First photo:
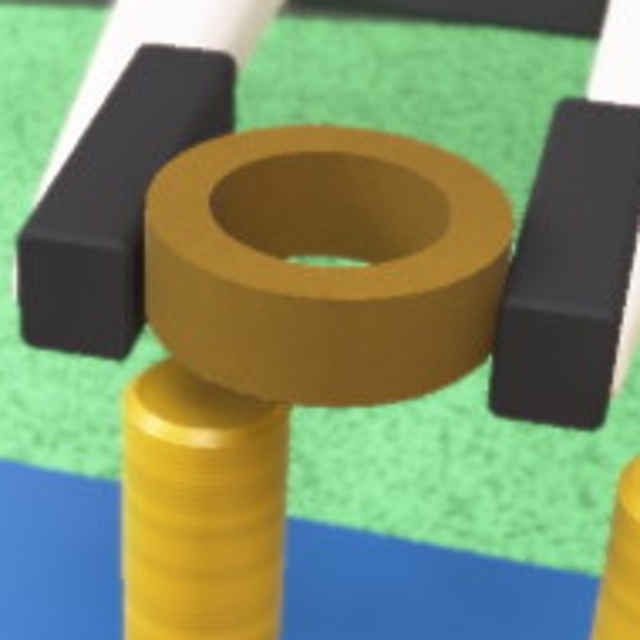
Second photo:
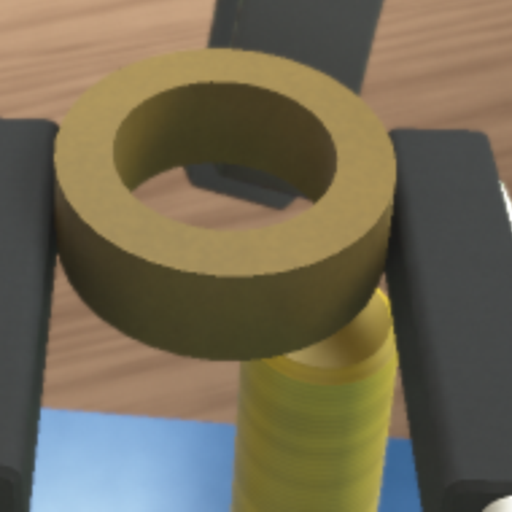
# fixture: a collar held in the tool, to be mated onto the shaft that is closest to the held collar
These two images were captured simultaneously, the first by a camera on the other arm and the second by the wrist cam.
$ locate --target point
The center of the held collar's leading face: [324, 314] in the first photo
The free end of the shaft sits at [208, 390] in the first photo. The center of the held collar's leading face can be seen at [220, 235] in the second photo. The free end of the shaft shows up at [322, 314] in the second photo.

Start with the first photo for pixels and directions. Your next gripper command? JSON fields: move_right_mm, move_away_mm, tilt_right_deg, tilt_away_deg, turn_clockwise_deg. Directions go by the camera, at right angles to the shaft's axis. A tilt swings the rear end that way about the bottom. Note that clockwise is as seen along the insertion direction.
{"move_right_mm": -8.5, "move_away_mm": 2.0, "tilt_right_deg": 0, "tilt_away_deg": 0, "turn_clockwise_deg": 0}

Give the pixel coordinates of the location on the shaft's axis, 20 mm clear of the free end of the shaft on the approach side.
[214, 149]

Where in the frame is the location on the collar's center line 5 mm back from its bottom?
[327, 254]

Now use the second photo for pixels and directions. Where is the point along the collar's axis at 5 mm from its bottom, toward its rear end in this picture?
[222, 188]

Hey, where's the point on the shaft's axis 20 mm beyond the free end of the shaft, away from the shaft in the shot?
[340, 126]

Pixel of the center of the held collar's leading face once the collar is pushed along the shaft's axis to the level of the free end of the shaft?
[216, 308]

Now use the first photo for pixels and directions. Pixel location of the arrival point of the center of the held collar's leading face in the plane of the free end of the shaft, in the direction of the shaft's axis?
[318, 408]

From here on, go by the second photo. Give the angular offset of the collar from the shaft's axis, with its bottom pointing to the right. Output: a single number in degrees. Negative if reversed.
0

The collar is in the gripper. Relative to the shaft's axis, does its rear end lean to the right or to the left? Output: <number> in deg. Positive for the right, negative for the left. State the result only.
0
